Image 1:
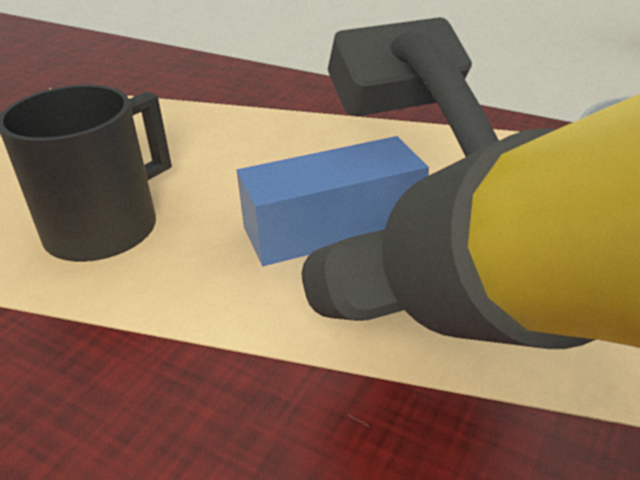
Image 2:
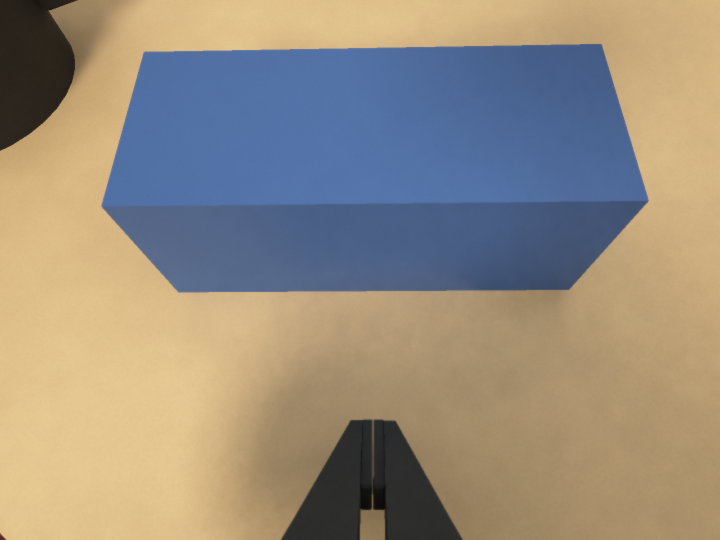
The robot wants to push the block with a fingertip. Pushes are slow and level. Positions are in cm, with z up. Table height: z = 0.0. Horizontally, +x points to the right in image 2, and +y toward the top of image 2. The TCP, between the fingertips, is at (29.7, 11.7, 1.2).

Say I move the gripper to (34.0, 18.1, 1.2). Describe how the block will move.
It slides, and turns counterclockwise by about 20° (seen from above).
